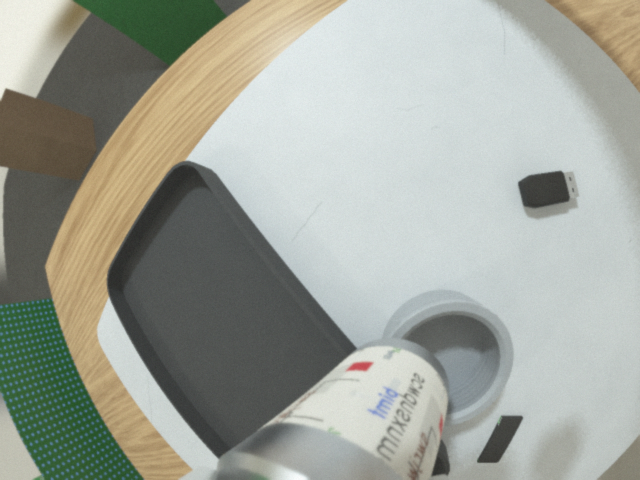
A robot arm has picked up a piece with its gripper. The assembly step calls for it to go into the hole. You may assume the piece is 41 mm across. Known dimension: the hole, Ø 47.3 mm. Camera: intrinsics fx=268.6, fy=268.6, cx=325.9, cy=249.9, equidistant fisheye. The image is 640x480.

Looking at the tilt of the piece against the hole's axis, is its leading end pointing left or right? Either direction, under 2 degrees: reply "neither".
Right
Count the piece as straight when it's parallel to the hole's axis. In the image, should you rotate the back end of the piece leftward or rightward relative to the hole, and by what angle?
Rightward, 15°
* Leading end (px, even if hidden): x=394, y=386
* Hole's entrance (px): x=449, y=371
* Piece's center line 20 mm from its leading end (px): x=376, y=417
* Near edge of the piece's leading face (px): x=383, y=342
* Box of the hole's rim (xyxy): [392, 316, 501, 417]
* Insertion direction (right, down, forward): [0.23, -0.01, 0.97]
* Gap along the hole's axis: 10.9 mm
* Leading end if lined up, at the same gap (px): x=454, y=383
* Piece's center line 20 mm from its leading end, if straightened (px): x=394, y=417
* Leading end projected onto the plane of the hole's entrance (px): x=394, y=374
